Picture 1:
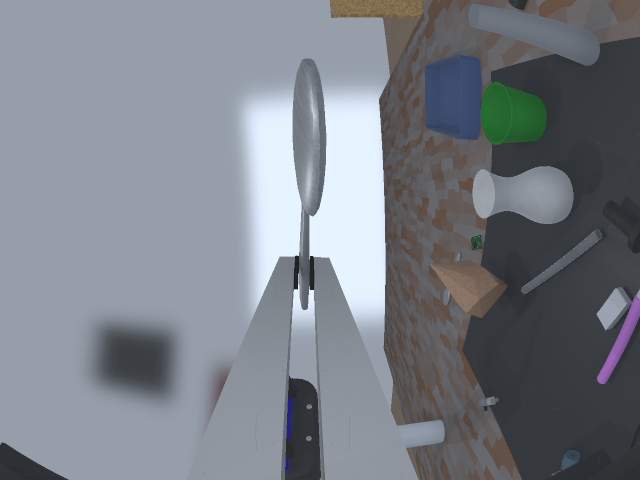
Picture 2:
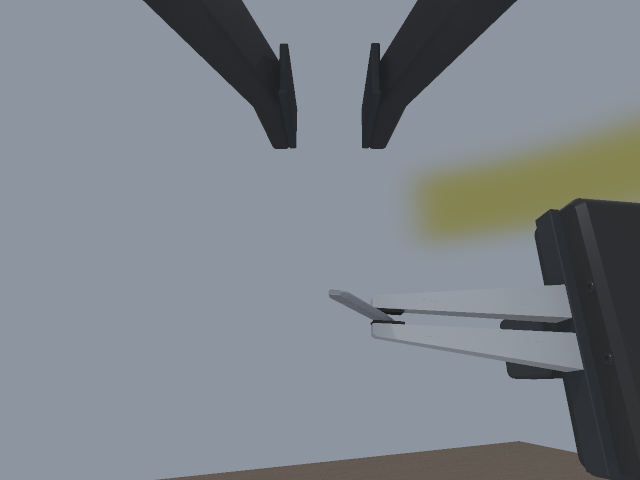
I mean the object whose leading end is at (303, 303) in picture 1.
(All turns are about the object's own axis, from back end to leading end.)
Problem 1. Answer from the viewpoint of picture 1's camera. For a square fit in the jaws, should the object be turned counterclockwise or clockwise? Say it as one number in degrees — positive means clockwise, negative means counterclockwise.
10
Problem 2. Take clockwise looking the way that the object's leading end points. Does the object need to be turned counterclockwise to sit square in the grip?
no
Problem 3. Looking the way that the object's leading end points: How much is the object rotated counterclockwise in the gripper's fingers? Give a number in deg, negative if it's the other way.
10
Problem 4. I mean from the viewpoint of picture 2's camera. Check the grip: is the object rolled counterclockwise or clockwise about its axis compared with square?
clockwise
